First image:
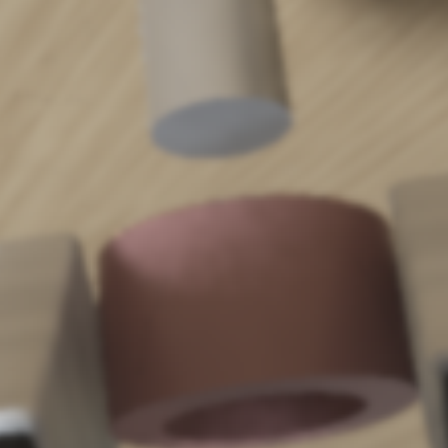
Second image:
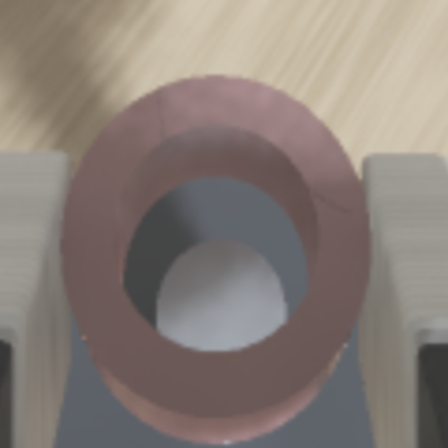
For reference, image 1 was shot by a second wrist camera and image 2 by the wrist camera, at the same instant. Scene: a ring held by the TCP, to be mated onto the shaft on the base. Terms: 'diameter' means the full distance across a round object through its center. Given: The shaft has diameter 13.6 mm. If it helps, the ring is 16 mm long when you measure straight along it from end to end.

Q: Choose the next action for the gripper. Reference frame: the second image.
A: It's lined up and straight, so slide it straight on.
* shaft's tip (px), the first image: (222, 129)
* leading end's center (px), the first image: (244, 251)
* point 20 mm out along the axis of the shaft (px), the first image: (246, 332)
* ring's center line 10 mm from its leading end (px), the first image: (257, 355)
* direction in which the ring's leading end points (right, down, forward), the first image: [-0.11, -0.84, 0.54]
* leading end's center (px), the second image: (215, 274)
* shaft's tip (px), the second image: (221, 310)
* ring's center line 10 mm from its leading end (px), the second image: (216, 248)
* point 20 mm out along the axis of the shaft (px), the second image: (222, 263)
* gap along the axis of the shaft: 1.2 cm
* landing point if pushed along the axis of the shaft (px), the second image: (215, 302)
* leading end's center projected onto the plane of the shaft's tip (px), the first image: (229, 132)
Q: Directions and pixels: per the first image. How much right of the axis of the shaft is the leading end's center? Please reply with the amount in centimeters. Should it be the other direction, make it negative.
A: 0.1
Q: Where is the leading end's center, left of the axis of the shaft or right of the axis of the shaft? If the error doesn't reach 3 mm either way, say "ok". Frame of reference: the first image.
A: ok
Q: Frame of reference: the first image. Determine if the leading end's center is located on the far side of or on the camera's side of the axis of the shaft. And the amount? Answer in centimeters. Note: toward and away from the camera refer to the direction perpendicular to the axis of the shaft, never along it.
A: 0.1 cm to the far side
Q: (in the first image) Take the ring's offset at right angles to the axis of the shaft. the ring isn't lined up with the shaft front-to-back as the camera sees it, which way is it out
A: back, away from the camera
